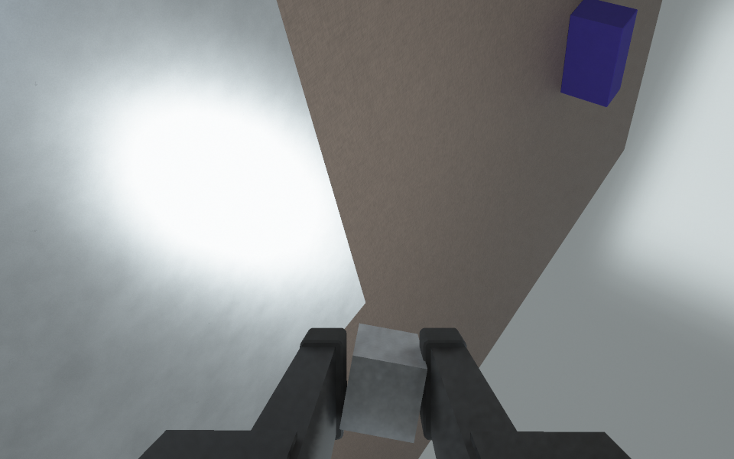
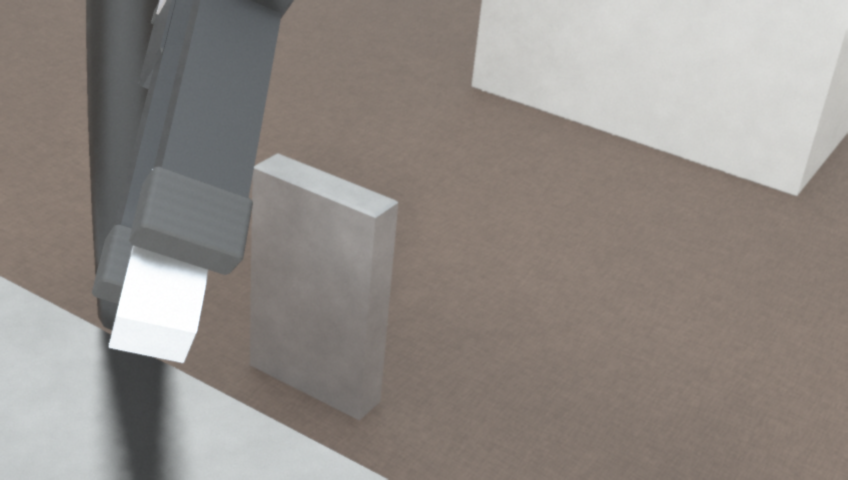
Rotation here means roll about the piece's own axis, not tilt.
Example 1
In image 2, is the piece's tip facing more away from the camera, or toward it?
Toward
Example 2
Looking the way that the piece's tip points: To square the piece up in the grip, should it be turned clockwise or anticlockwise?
Anticlockwise
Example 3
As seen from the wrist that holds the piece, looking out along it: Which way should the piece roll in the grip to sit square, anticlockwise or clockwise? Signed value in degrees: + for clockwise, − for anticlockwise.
-10
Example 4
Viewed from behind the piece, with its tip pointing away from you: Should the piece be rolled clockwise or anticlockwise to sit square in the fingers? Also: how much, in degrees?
10° anticlockwise
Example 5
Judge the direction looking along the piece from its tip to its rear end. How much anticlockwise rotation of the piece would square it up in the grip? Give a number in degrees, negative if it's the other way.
-10
